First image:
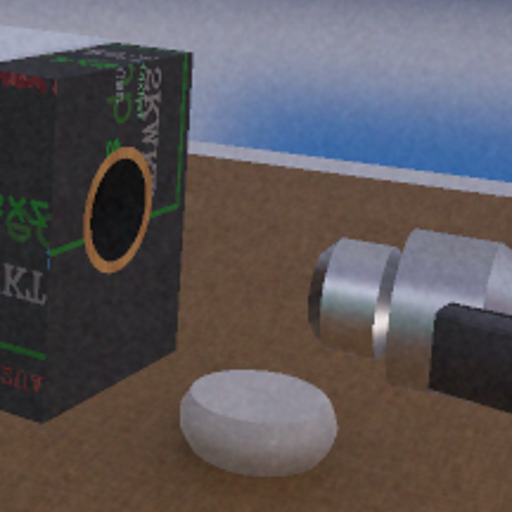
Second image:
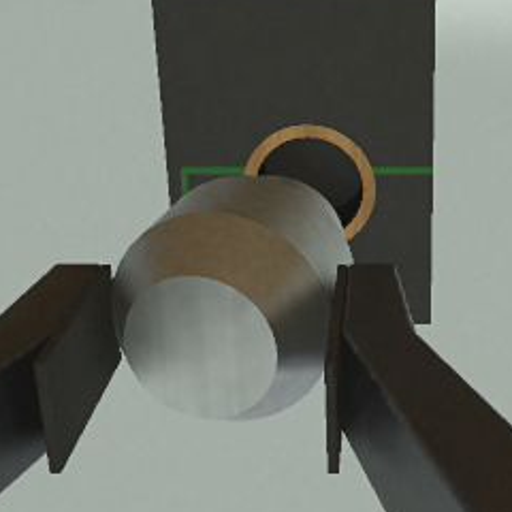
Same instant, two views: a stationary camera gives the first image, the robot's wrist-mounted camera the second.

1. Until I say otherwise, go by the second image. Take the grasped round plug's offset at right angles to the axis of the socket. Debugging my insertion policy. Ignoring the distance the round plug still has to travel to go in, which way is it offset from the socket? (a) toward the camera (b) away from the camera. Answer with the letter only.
a

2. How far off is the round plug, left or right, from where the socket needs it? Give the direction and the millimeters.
2.1 mm left

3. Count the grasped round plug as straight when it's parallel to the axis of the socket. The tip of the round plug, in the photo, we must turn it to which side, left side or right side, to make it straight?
left

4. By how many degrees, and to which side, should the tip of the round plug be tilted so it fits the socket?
8.2° to the left
